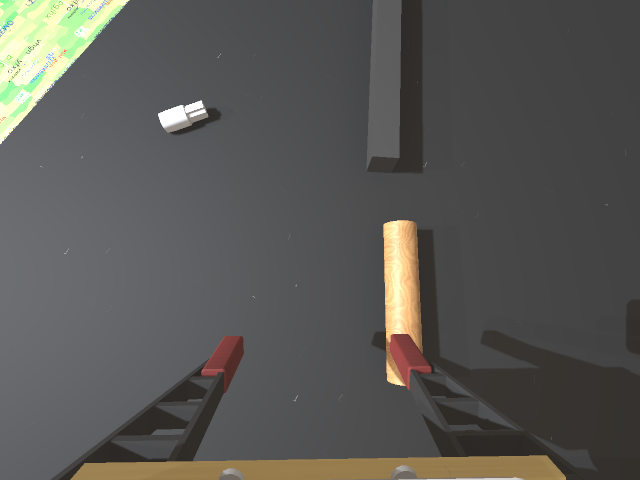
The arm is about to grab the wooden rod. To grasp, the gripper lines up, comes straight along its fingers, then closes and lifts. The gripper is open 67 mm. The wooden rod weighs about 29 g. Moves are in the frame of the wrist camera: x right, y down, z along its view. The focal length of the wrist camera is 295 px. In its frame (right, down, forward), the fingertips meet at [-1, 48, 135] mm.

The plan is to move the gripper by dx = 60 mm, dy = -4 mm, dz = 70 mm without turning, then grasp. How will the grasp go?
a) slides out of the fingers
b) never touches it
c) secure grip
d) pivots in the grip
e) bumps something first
c

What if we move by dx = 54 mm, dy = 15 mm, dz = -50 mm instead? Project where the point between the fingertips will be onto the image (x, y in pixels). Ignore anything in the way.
[502, 460]

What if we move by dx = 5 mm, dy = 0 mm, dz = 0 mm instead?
[327, 344]

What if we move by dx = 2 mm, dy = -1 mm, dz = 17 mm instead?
[321, 330]

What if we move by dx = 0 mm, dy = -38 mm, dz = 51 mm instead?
[317, 255]
